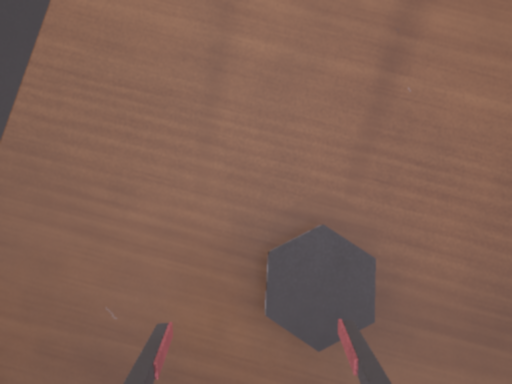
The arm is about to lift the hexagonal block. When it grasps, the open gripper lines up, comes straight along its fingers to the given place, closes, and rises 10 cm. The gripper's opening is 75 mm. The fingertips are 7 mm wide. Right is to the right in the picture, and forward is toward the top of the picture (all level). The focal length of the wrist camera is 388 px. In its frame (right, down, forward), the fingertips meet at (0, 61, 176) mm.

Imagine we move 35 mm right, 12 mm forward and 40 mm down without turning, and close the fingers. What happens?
It's held firmly, and lifts cleanly.
